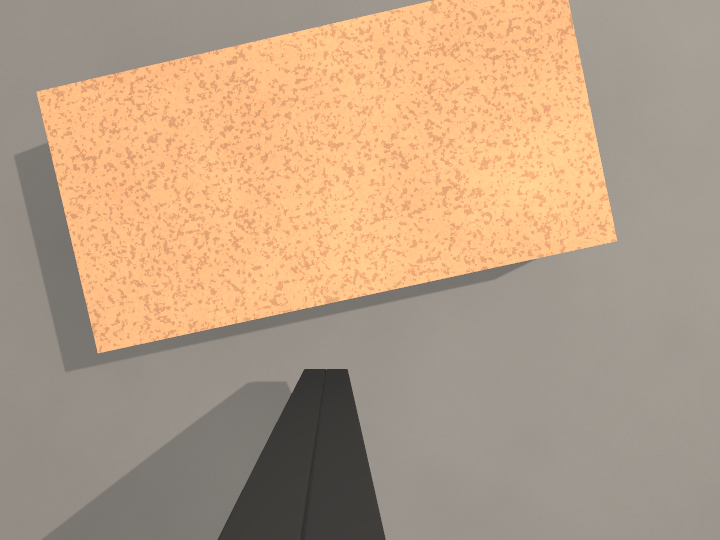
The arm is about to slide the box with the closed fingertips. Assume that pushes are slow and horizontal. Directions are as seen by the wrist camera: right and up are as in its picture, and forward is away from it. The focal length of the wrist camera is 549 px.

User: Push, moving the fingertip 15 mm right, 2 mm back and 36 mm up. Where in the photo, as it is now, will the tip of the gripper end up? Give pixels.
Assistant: (393, 225)

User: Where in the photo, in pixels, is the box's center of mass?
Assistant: (330, 174)

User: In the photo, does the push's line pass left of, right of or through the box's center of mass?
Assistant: Right of it

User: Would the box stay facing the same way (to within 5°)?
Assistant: No

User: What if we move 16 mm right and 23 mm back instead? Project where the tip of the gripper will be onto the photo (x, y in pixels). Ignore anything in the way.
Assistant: (407, 406)
